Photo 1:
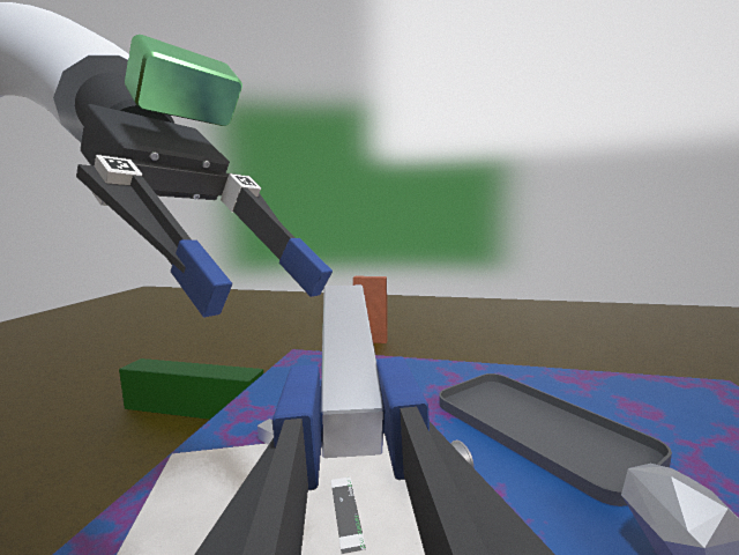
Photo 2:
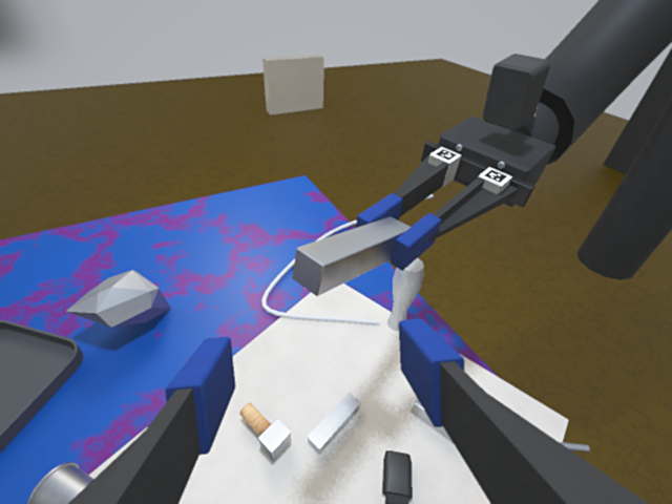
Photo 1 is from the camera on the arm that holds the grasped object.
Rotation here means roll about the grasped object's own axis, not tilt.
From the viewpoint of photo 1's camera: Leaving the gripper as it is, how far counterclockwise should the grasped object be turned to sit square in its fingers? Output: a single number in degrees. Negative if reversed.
4

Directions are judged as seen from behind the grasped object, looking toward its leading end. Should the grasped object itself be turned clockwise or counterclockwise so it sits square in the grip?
counterclockwise
